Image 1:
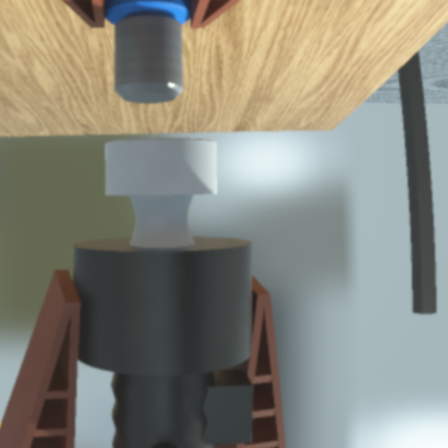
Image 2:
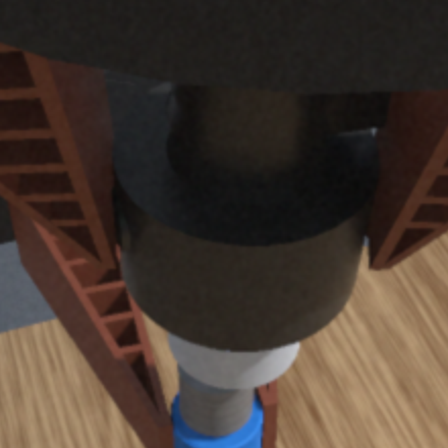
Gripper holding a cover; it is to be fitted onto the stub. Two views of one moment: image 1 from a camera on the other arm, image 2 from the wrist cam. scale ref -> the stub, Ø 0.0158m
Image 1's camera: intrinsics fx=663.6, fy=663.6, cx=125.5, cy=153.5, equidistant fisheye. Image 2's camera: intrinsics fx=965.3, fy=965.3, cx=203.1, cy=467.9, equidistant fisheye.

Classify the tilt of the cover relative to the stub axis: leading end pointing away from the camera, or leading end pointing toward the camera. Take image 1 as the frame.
Toward

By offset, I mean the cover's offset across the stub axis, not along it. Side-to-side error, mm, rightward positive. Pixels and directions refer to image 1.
2.5 mm

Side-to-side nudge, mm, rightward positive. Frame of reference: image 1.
-2.5 mm

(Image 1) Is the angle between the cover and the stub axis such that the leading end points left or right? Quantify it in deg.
0°

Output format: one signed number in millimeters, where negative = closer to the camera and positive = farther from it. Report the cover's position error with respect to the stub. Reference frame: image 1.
3.2
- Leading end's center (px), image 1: (160, 142)
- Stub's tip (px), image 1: (148, 98)
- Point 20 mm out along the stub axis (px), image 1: (149, 187)
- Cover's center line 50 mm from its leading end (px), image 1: (163, 358)
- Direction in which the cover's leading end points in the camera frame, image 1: [-0.01, -1.00, 0.05]
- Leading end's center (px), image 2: (233, 335)
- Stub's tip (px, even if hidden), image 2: (216, 356)
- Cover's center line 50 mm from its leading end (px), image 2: (247, 140)
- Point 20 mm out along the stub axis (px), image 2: (216, 289)
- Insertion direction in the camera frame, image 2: [0.01, 0.53, 0.85]
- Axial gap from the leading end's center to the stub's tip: 0.0095 m
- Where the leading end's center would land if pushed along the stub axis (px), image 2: (233, 365)
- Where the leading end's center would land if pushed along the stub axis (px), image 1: (160, 101)

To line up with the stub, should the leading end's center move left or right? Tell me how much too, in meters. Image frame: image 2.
Left, 0.0034 m

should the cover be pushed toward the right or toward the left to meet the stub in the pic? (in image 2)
toward the left

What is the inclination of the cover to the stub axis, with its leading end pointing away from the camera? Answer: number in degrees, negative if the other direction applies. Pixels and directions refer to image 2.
+3

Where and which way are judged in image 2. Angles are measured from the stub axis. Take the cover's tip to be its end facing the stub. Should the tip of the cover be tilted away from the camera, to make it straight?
No
